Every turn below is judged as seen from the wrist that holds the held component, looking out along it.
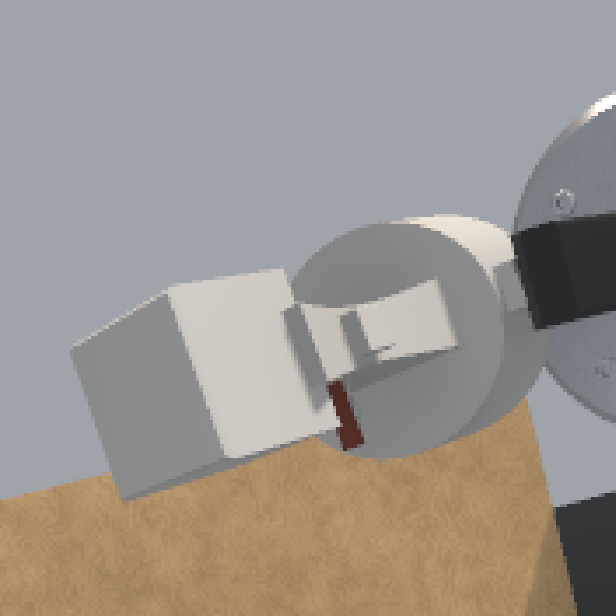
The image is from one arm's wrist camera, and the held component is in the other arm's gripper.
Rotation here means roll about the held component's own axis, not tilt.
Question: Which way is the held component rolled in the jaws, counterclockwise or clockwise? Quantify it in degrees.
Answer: clockwise, 7 deg
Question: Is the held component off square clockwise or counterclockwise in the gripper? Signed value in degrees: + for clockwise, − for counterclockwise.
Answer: 7
